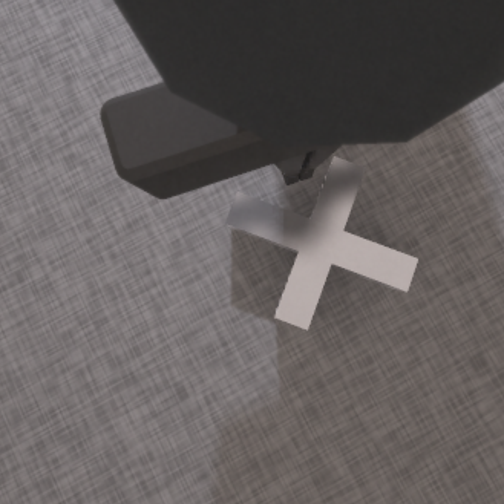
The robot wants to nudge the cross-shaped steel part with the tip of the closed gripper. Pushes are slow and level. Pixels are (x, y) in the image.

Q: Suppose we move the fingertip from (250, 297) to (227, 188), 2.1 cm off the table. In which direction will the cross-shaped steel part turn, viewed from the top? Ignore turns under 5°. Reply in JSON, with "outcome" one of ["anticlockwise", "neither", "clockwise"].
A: {"outcome": "clockwise"}

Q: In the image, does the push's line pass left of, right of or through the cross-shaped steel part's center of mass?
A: Left of it

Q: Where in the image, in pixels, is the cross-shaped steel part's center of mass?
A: (318, 242)

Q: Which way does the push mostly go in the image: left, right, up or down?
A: up
